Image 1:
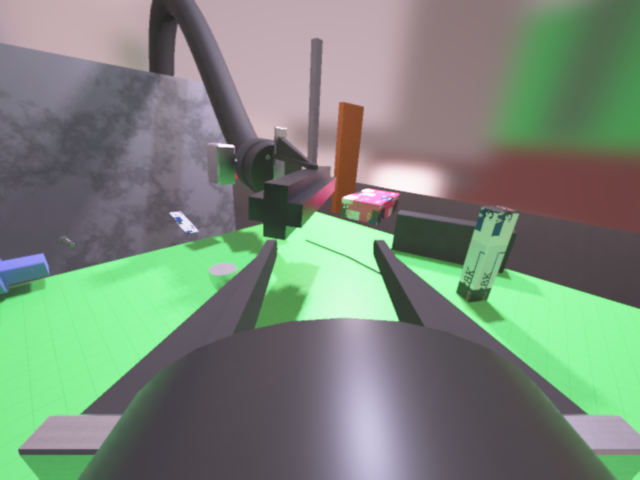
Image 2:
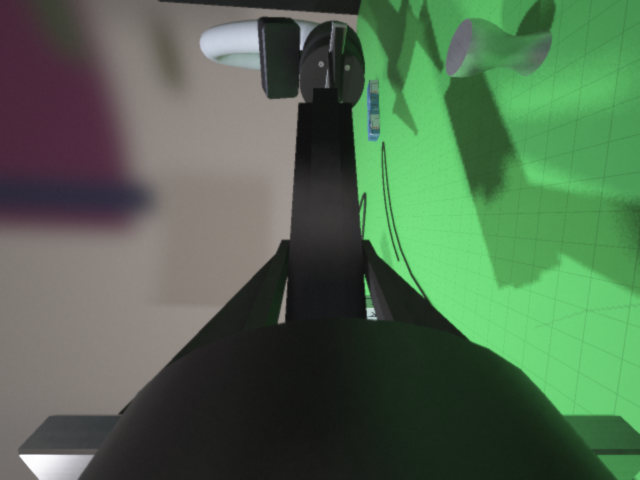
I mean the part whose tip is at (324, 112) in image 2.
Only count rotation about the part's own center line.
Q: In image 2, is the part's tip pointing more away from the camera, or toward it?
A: Away
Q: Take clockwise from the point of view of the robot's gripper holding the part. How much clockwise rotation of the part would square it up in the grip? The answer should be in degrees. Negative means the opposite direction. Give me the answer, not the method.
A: 0
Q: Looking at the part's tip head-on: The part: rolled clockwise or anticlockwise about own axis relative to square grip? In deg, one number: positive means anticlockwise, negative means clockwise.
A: 0
